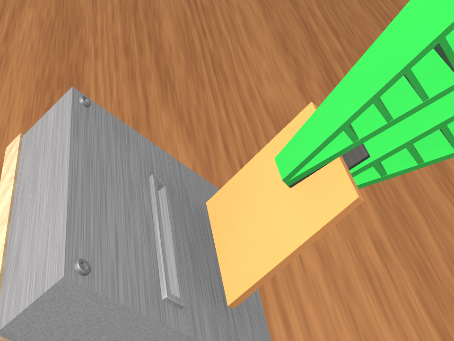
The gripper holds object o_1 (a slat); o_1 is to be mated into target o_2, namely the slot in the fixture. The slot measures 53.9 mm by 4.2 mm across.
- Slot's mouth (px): [167, 234]
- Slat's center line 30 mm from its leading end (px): [272, 203]
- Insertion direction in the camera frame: [-0.73, 0.59, 0.34]
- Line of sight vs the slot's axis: 61.7°
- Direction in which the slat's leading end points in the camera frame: [-0.66, 0.64, 0.40]
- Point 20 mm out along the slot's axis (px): [209, 200]
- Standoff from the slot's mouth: 0 mm
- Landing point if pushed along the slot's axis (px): [217, 252]

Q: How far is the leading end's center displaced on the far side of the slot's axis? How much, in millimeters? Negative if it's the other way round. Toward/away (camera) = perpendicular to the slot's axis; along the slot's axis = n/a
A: 23

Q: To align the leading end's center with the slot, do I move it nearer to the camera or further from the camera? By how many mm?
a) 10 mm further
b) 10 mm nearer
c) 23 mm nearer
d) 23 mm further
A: c

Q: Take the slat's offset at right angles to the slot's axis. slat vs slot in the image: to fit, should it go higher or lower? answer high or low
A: high

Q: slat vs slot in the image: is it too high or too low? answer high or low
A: low

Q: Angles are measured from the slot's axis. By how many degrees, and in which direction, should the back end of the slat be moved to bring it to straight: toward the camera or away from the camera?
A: 3.6°, away from the camera

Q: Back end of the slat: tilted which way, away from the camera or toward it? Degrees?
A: Toward the camera, 3.6°

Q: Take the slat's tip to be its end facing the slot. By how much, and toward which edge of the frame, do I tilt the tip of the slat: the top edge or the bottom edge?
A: 4.3° toward the top edge

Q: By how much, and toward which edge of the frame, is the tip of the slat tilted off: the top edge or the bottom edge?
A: 4.3° toward the bottom edge
